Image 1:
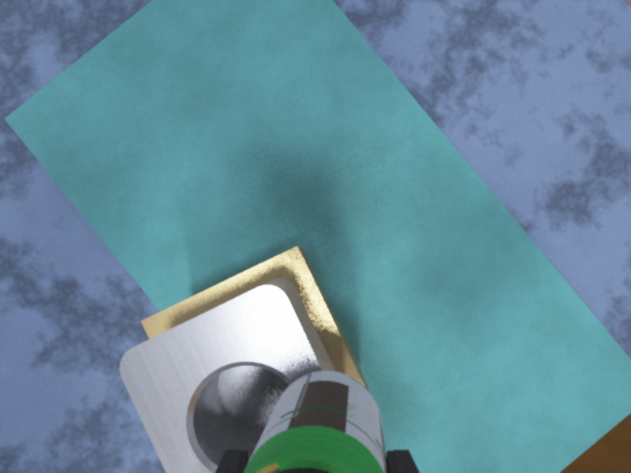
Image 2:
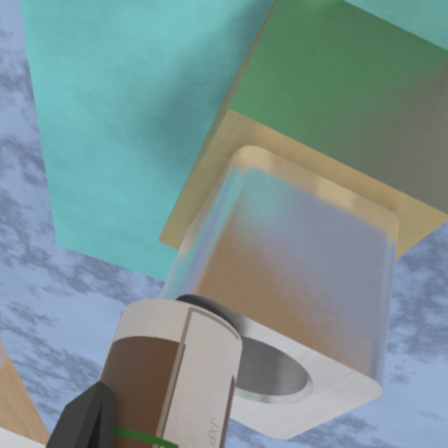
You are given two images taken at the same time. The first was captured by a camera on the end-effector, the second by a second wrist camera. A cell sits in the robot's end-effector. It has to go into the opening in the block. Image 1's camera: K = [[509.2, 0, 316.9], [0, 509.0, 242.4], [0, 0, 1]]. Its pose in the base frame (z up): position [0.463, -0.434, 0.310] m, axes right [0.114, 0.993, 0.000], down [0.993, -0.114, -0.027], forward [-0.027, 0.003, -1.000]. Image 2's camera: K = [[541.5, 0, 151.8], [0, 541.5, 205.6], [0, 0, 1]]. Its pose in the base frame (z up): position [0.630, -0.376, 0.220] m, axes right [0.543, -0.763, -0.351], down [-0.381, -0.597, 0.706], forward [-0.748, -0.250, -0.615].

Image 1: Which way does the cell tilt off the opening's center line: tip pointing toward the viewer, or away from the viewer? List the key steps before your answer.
Tip at [327, 424]
30 mm back along its center line: [319, 469]
If it were straight, that would be at [329, 464]
The difference has a component of 7.5 px away from the viewer
At about 4.12 px/mm, that's 7.5 / 4.12 = 1.8 mm
Its back end leans asin(1.8 / 30) = 3° that way, so its tip points toward the viewer
Answer: toward
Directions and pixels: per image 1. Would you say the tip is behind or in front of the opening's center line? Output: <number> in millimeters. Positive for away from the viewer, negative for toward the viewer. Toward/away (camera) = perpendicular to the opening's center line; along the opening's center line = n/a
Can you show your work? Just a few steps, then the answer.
Image 1: tip at [327, 424], opening at [246, 421]
Image 2: tip at [180, 332], opening at [245, 370]
Let g be the gap along the axis, d the offset away from image 1's camera, and s the offset to the right in image 1
s ≈ 24.6 mm
In image 1 it looks -8.6 mm out along the axis: 0.33 g + 0.92 d - 0.21 s = -8.6
In image 2 it looks -4.0 mm out along the axis: 0.9 g - 0.26 d - 0.35 s = -4.0
Solving: g = 3.7 mm, d = -5.0 mm
Answer: -5.0
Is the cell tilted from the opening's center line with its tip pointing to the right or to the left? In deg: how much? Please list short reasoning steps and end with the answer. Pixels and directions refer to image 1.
Tip at [327, 424]
30 mm back along its center line: [319, 469]
If it were straight, that would be at [329, 464]
The difference has a component of 9.0 px to the left
At about 4.08 px/mm, that's 9.0 / 4.08 = 2.2 mm
Its back end leans asin(2.2 / 30) = 4° that way, so its tip points to the right
Answer: 4° right
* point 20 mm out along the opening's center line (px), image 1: [236, 445]
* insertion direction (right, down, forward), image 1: [0.00, 0.03, 1.00]
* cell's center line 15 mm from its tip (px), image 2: [166, 385]
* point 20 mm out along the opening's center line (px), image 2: [226, 438]
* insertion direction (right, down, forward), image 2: [0.35, -0.71, 0.61]
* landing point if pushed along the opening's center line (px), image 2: [184, 320]
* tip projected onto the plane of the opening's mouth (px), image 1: [327, 420]
